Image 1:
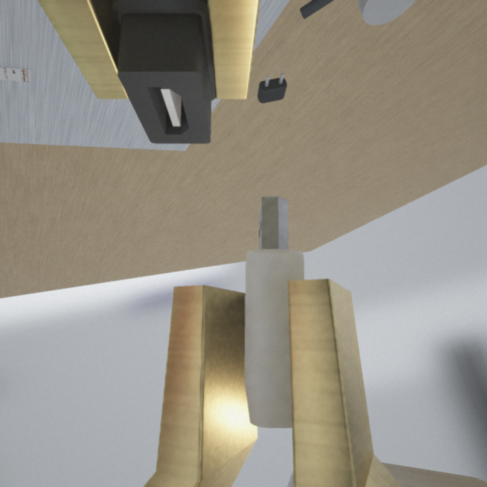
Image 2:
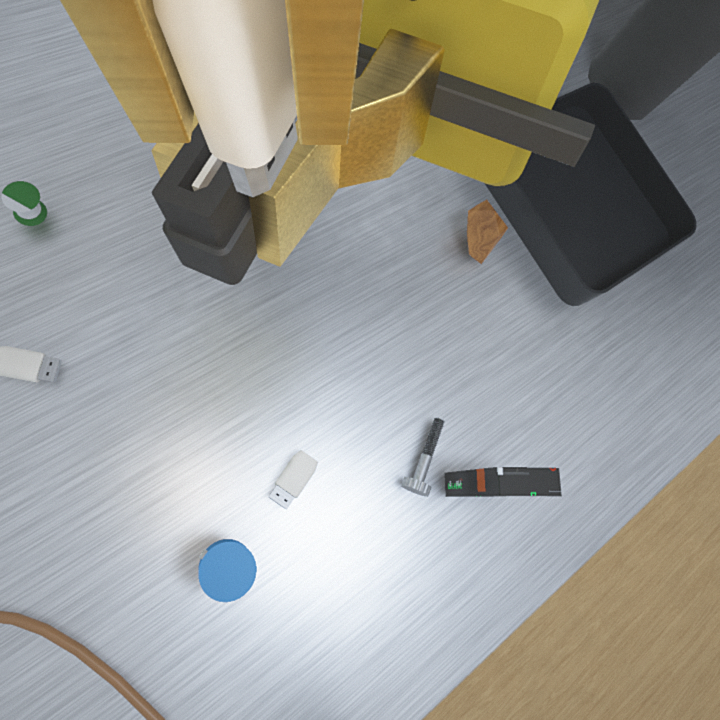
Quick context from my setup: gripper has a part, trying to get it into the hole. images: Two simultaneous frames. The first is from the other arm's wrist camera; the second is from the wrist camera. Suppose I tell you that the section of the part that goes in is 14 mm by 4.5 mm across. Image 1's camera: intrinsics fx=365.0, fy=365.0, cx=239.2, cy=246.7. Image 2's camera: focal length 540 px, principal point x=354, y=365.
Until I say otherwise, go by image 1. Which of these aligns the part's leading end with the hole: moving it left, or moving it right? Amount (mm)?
left, 18.2 mm

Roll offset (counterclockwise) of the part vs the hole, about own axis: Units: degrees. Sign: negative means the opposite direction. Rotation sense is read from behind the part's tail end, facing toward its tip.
1

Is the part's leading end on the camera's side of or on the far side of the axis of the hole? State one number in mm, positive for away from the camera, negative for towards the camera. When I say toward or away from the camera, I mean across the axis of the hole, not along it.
4.7

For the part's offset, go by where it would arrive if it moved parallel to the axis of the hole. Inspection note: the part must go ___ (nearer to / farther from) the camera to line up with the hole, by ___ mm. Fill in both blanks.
Nearer to, 4.7 mm

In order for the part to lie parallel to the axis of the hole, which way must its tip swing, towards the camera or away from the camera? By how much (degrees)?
away, 2 degrees

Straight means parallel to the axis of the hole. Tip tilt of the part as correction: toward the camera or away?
As correction, the tip should be tilted 2° away from the camera.

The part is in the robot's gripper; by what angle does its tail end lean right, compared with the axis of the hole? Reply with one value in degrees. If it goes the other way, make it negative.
-1

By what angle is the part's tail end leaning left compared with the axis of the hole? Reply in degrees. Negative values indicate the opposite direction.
1
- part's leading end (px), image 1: x=272, y=207
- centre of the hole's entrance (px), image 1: x=171, y=113
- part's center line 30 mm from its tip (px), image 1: x=272, y=380
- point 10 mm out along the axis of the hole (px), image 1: x=168, y=166
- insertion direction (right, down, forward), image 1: [0.00, -0.98, 0.20]
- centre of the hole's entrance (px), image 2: x=208, y=161
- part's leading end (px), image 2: x=270, y=160
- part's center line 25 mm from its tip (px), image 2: x=233, y=7
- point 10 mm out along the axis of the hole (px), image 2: x=194, y=120
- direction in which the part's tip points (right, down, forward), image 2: [0.01, 0.29, 0.96]
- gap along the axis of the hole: 15.3 mm
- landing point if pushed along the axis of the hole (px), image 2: x=282, y=219
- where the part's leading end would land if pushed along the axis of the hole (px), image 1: x=271, y=130
